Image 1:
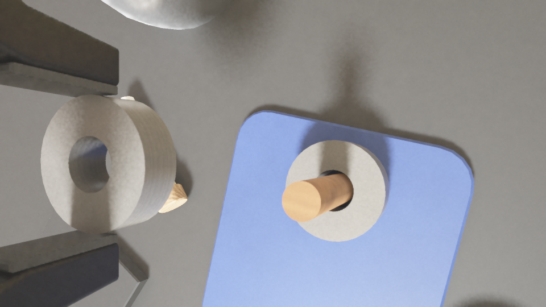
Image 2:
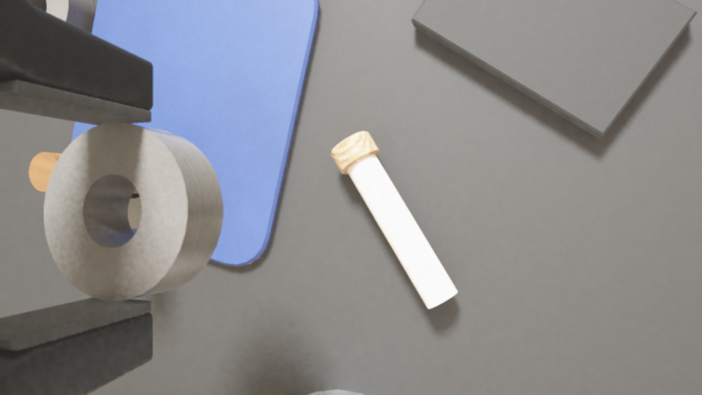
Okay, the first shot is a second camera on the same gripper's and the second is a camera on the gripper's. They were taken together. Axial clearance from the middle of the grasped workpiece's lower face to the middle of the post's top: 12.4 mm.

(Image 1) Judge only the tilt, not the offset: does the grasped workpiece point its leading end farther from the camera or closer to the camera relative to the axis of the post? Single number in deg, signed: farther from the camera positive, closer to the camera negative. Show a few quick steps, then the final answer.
Leading end at (125, 162)
10 mm back along its center line: (93, 164)
If it were straight, that would be at (93, 162)
The difference has a component of 0.2 px closer to the camera
At about 3.22 px/mm, that's 0.2 / 3.22 = 0.1 mm
Its tail end leans asin(0.1 / 10) = 1° that way, so its leading end points farther from the camera
So: 1
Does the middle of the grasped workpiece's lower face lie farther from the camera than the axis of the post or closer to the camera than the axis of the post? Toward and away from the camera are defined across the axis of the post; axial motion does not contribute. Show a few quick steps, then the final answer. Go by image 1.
Image 1: leading end at (125, 162), post at (301, 201)
Image 2: leading end at (154, 211), post at (43, 171)
Let g be the gap along the axis, d the offset away from image 1's camera, and s the offset downward in image 1
s ≈ -14.5 mm
In image 1 it looks 38.9 mm out along the axis: 0.34 g + 0.92 d + 0.21 s = 38.9
In image 2 it looks -19.1 mm out along the axis: 0.75 g - 0.65 d + 0.12 s = -19.1
Solving: g = 12.4 mm, d = 41.0 mm
So: Farther
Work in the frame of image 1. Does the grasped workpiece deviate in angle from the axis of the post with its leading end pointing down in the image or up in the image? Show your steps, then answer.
Leading end at (125, 162)
10 mm back along its center line: (93, 164)
If it were straight, that would be at (93, 162)
The difference has a component of 1.6 px down in the image
At about 4.33 px/mm, that's 1.6 / 4.33 = 0.4 mm
Its tail end leans asin(0.4 / 10) = 2° that way, so its leading end points up in the image
So: Up
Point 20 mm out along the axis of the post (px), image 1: (267, 212)
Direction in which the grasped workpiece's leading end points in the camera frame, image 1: [0.39, -0.03, 0.92]
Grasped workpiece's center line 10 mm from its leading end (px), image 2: (117, 211)
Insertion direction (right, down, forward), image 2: [0.30, 0.00, 0.95]
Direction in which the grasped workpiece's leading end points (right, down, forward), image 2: [0.31, 0.04, 0.95]
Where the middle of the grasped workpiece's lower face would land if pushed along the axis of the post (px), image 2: (191, 210)
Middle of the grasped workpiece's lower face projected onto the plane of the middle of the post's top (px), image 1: (157, 161)
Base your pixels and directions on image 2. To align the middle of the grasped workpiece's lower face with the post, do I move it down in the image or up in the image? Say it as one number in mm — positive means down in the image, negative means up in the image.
-8.2
